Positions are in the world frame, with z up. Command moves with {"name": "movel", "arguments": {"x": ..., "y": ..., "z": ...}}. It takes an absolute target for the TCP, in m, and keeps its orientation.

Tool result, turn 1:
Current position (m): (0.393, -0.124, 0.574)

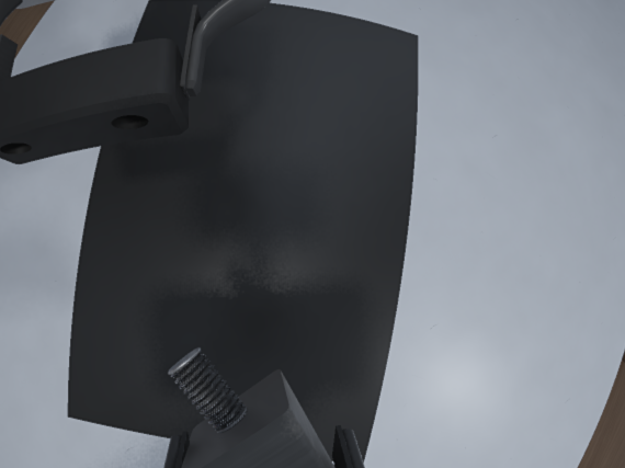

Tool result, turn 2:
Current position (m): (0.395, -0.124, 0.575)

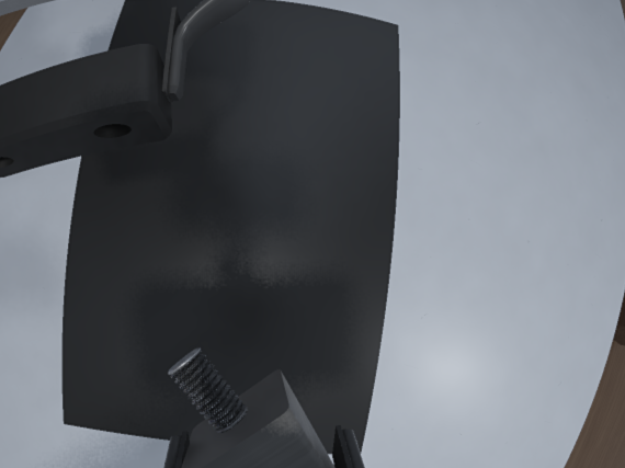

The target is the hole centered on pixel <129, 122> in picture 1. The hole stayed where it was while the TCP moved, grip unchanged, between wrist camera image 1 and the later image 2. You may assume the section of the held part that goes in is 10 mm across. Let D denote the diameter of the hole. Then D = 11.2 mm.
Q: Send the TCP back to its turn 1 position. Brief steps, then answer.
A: Now at (0.395, -0.124, 0.575)
Move by (-0.002, 0.000, -0.001)
x: 0.395 - 0.002 = 0.393
y: -0.124 + 0.000 = -0.124
z: 0.575 - 0.001 = 0.574
So: {"name": "movel", "arguments": {"x": 0.393, "y": -0.124, "z": 0.574}}
